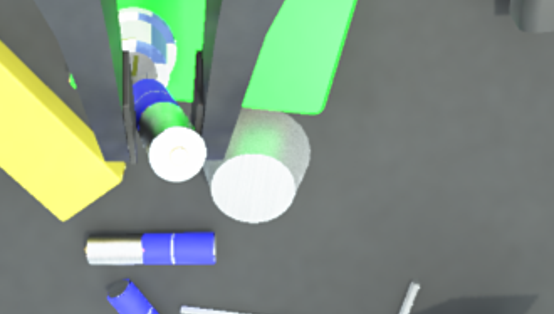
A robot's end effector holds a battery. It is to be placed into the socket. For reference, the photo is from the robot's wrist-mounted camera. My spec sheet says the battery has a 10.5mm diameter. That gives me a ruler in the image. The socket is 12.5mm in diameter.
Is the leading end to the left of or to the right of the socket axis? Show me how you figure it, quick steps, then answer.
Leading end at [148, 100], socket at [132, 74]
Gap along the axis ≈ 11.1 mm
Pushed straight in, it lands at [148, 78]
Its miss has a component of 15.9 px right
Scale that way ≈ 3.98 px/mm
Offset = 15.9 / 3.98 = 4.0 mm
Final answer: Right

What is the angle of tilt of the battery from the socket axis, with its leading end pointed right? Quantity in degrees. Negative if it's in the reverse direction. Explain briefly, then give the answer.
Leading end at [148, 100]
30 mm back along its center line: [166, 134]
If it were straight, that would be at [147, 172]
The difference has a component of 17.9 px right
At about 4.88 px/mm, that's 17.9 / 4.88 = 3.7 mm
Its rear end leans asin(3.7 / 30) = 7° that way, so its leading end points left
Final answer: -7

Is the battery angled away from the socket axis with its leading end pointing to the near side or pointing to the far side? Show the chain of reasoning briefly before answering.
Leading end at [148, 100]
30 mm back along its center line: [166, 134]
If it were straight, that would be at [147, 172]
The difference has a component of 34.8 px to the near side
At about 4.11 px/mm, that's 34.8 / 4.11 = 8.5 mm
Its rear end leans asin(8.5 / 30) = 16° that way, so its leading end points to the far side
Final answer: Far side

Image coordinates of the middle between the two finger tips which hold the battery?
[163, 139]

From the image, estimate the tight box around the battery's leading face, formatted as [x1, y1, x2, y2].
[127, 79, 168, 120]

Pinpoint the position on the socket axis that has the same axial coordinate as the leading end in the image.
[131, 96]
